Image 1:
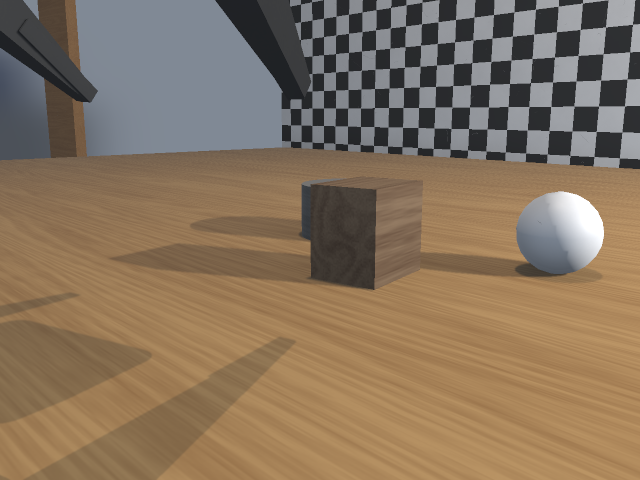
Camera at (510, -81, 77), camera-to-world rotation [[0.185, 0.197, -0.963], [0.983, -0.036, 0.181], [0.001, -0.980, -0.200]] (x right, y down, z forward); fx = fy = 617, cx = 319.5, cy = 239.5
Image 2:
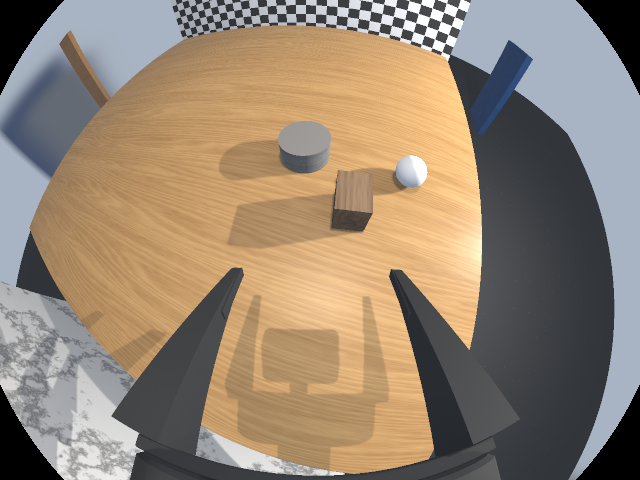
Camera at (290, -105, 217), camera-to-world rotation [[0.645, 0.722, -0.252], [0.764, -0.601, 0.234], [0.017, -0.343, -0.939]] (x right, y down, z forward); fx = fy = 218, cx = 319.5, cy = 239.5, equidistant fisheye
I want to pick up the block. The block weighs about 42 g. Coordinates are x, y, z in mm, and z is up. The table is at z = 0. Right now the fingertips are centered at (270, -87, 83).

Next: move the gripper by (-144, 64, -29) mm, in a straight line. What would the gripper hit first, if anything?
Nothing
